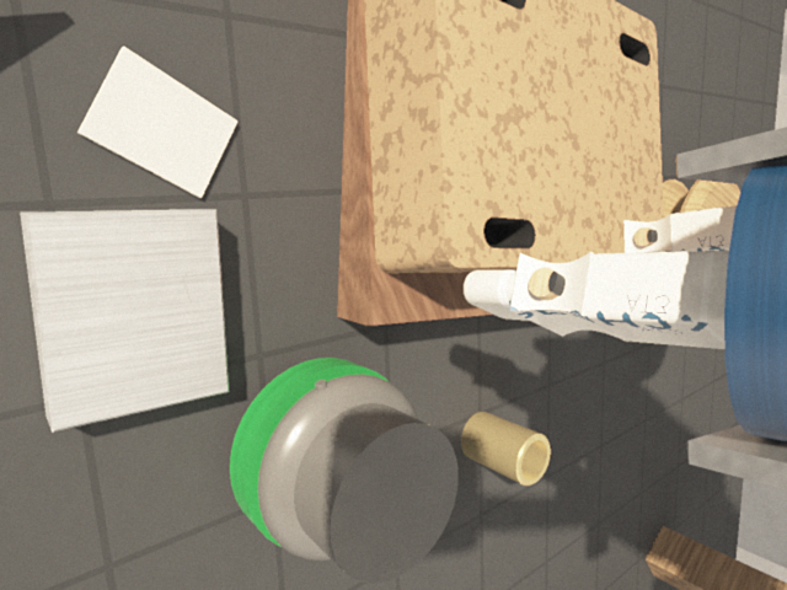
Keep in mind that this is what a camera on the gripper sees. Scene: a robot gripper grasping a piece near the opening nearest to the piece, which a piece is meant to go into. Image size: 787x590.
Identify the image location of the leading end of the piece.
(488, 295)
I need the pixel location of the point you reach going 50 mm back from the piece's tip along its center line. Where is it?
(699, 302)
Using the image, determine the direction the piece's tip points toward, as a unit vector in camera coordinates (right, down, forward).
[-0.71, -0.03, 0.70]
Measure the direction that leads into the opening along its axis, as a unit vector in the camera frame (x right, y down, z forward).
[-0.61, 0.02, 0.79]
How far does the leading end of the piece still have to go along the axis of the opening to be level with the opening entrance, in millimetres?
6.6 mm
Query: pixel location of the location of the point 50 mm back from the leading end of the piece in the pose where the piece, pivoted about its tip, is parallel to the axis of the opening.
(687, 290)
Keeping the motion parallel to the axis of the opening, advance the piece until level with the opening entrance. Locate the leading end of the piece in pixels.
(470, 296)
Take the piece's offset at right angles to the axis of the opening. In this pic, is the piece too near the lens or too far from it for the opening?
Too near
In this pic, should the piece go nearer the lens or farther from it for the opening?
Farther
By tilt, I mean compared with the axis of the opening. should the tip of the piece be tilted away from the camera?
yes
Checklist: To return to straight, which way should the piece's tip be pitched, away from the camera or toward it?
The tip should be pitched 7° away from the camera.
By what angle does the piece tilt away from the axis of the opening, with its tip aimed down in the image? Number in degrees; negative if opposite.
-3
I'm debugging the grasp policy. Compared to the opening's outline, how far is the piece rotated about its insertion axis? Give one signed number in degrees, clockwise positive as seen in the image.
18°
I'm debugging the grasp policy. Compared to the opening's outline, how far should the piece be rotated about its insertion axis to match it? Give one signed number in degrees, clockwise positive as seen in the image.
-18°
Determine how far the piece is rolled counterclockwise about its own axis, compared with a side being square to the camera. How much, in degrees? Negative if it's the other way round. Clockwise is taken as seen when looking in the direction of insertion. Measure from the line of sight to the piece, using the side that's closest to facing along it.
-15
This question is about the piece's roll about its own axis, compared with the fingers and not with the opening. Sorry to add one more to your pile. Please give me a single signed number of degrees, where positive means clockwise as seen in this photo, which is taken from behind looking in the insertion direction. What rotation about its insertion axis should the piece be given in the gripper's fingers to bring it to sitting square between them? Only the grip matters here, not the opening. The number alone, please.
-18
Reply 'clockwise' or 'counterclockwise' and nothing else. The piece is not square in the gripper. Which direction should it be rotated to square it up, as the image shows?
counterclockwise
